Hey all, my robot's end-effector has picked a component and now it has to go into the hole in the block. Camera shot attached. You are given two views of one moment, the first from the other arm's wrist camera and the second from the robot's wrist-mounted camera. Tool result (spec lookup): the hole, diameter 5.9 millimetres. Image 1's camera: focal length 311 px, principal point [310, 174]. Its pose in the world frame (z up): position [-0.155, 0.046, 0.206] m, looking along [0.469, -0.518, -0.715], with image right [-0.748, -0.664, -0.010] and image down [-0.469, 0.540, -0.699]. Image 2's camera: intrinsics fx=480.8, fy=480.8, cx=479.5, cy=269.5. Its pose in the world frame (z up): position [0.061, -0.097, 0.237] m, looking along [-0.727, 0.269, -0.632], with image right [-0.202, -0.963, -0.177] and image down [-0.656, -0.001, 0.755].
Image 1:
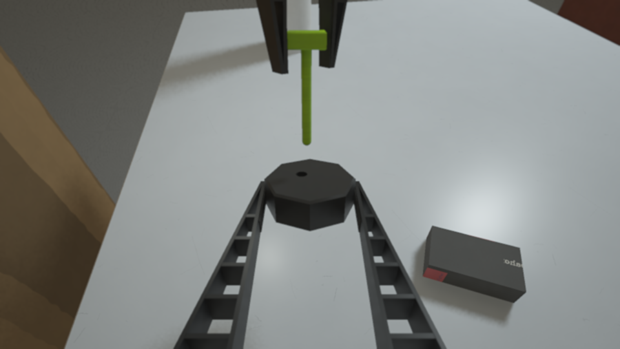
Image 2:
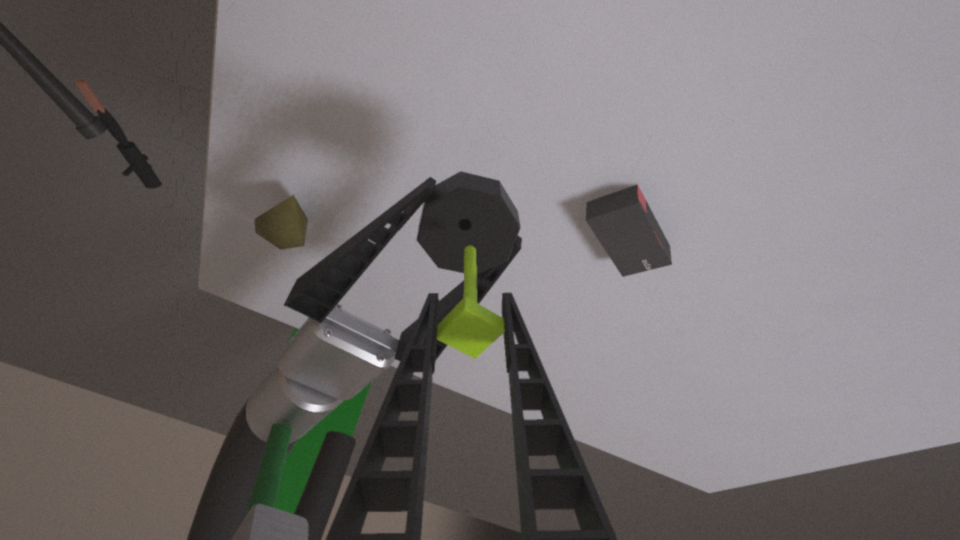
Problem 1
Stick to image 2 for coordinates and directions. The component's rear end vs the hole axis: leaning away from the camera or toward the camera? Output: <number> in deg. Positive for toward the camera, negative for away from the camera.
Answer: 0

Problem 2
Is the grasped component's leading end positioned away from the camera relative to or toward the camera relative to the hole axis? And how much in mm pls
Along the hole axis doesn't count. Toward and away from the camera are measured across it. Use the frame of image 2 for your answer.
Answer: away, 2 mm

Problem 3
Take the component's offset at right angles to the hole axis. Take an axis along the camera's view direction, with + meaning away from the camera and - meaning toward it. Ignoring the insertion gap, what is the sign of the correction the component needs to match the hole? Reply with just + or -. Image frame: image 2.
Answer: -
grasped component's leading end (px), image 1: [306, 145]
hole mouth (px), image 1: [301, 174]
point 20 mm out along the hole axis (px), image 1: [301, 137]
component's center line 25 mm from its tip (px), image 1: [306, 94]
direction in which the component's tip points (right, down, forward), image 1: [0.00, 0.88, 0.47]
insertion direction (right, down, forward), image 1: [0.00, 0.88, 0.47]
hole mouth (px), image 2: [464, 224]
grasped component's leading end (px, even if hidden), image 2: [470, 248]
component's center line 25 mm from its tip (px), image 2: [470, 285]
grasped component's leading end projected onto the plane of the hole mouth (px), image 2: [470, 227]
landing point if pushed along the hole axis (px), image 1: [306, 174]
